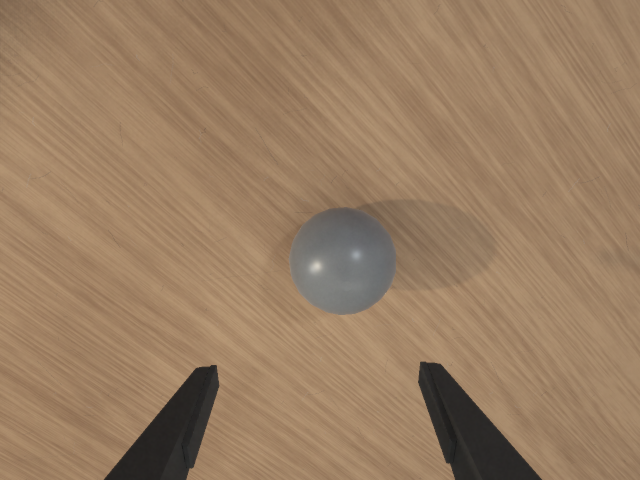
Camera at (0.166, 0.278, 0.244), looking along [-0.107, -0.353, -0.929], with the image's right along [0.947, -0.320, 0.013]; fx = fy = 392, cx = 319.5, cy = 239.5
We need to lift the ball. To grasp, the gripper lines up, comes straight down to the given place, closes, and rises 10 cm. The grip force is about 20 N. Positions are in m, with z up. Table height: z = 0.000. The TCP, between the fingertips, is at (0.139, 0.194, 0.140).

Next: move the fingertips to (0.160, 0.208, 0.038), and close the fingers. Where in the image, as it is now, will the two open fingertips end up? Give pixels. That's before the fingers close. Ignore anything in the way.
(285, 219) and (404, 217)

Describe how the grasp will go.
It slips out as the fingers close.

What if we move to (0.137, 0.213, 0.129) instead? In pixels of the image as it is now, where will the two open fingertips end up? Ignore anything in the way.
(198, 313) and (392, 309)

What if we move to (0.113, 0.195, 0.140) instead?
(145, 394) and (341, 390)
